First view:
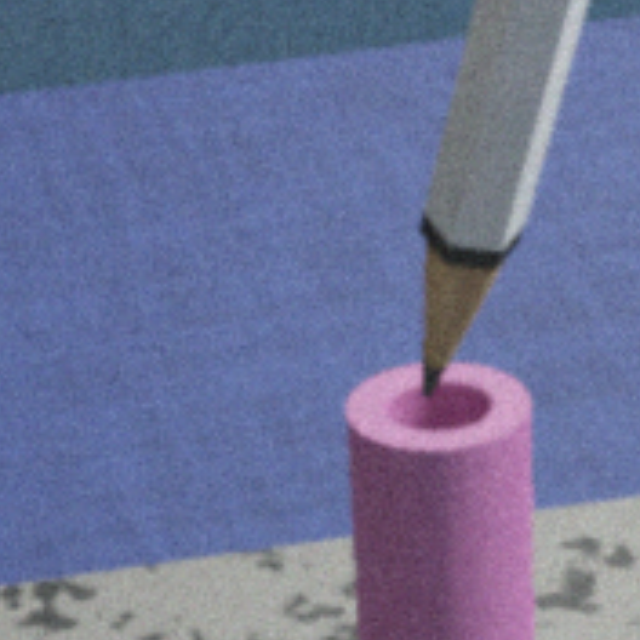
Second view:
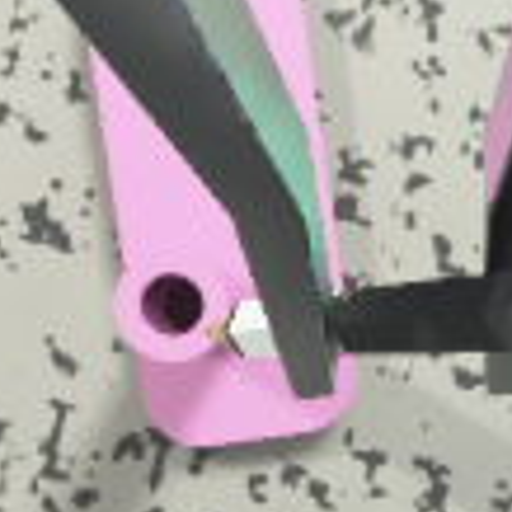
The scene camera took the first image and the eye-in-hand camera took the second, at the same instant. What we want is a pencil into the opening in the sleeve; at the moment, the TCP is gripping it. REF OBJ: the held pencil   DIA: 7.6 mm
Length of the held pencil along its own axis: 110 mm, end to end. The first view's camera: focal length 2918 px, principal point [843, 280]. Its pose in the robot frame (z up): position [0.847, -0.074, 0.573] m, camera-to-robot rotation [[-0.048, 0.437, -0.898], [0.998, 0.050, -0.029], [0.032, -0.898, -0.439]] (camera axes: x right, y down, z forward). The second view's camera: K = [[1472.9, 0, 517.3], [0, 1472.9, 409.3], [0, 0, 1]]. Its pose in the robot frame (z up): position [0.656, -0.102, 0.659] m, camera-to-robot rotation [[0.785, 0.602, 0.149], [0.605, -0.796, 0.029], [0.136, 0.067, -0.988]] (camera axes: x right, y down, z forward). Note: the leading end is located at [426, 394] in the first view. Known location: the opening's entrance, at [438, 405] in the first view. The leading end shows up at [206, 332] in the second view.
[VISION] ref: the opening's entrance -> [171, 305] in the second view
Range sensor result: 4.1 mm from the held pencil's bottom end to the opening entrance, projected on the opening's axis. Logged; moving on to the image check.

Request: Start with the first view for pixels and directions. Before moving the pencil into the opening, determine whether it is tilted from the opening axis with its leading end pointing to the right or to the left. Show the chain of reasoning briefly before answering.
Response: Leading end at [426, 394]
30 mm back along its center line: [501, 114]
If it were straight, that would be at [414, 37]
The difference has a component of 83.5 px to the right
At about 13.84 px/mm, that's 83.5 / 13.84 = 6.0 mm
Its tail end leans asin(6.0 / 30) = 12° that way, so its leading end points to the left
Final answer: Left
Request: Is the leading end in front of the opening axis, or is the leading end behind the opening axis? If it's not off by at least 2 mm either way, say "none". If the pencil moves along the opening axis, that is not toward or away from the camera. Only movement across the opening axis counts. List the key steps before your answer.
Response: Leading end at [426, 394], opening at [438, 405]
Gap along the axis ≈ 4.1 mm
Pushed straight in, it lands at [428, 440]
Its miss has a component of 35.1 px toward the viewer
Scale that way ≈ 6.03 px/mm
Offset = 35.1 / 6.03 = 5.8 mm
Final answer: In front
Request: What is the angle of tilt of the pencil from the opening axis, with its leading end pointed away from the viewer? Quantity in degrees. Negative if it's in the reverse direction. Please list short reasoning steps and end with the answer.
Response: If it were straight, the pencil would be seen about 62° from end-on
It's seen about 44° from end-on
Its tail end leans 62 - 44 = 18° toward the viewer, so its leading end points away from the viewer
Final answer: 18
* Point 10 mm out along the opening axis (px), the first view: [435, 294]
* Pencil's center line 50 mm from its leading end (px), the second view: [363, 321]
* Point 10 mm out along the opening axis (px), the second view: [164, 305]
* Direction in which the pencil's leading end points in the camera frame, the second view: [-0.50, -0.02, 0.87]
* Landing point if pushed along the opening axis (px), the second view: [209, 331]
